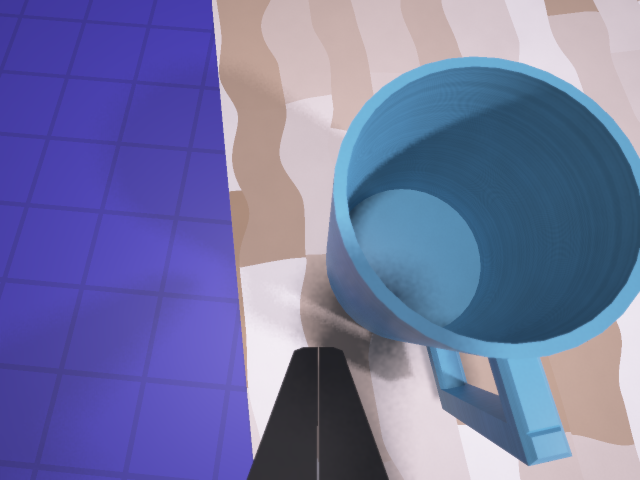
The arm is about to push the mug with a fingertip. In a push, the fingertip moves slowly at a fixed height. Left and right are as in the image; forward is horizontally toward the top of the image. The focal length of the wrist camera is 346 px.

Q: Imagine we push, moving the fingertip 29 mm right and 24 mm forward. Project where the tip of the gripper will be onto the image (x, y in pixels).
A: (398, 281)

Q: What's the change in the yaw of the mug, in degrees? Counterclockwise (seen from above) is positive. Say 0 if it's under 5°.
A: 0
